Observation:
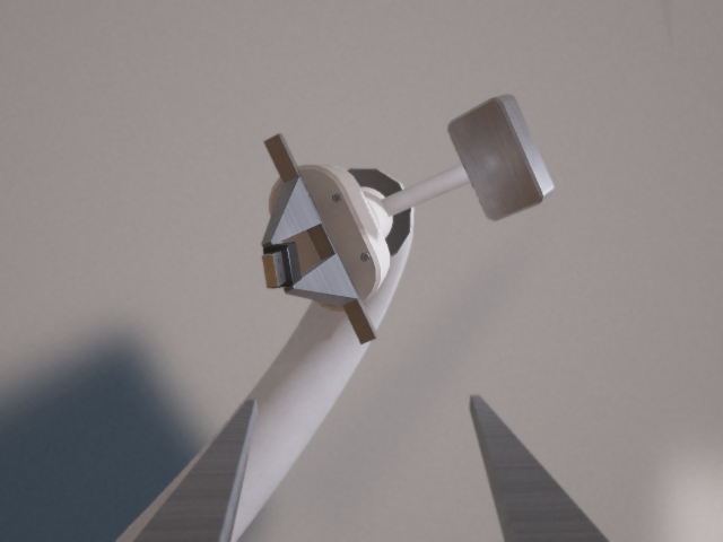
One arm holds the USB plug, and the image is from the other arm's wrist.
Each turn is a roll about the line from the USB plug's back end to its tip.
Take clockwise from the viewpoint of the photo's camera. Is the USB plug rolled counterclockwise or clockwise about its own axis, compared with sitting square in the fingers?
clockwise
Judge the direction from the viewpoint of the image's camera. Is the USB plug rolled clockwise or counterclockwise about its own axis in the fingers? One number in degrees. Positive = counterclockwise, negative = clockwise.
-17
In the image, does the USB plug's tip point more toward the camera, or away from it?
toward
